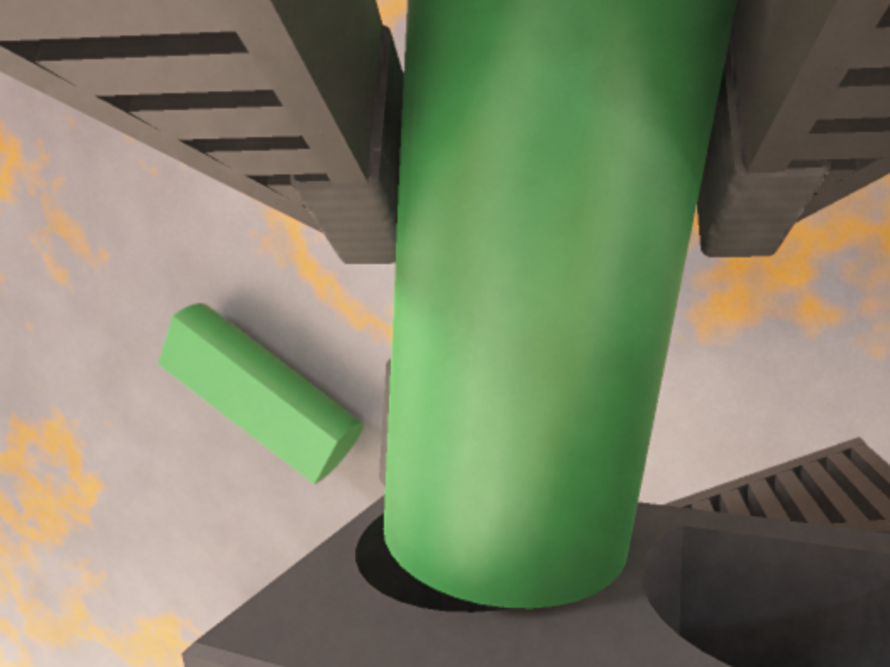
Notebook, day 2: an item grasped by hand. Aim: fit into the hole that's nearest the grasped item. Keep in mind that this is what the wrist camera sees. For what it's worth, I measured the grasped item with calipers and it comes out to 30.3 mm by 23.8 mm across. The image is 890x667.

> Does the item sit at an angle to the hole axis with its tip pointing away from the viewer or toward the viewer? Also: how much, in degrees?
3° away
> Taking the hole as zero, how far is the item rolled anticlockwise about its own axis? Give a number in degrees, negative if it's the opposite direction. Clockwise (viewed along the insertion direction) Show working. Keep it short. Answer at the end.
Across its tip, its midline runs from [401, 497] to [625, 563]
Matched to the hole, that would run from [402, 496] to [624, 564]
So it's rolled about 1° anticlockwise
So: 1
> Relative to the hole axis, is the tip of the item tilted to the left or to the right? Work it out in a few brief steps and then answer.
Tip at [507, 528]
50 mm back along its center line: [559, 89]
If it were straight, that would be at [484, 90]
The difference has a component of 73.2 px to the right
At about 9.93 px/mm, that's 73.2 / 9.93 = 7.4 mm
Its back end leans asin(7.4 / 50) = 9° that way, so its tip points to the left
So: Left
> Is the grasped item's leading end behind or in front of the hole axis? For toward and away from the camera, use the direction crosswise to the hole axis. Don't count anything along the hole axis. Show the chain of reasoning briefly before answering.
Tip at [507, 528], hole at [483, 535]
Gap along the axis ≈ 2.6 mm
Pushed straight in, it lands at [507, 546]
Its miss has a component of 13.3 px toward the viewer
Scale that way ≈ 3.93 px/mm
Offset = 13.3 / 3.93 = 3.4 mm
So: In front
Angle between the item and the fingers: 54°
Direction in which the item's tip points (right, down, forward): [-0.11, 0.94, 0.34]
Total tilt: 9°
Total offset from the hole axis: 4.6 mm
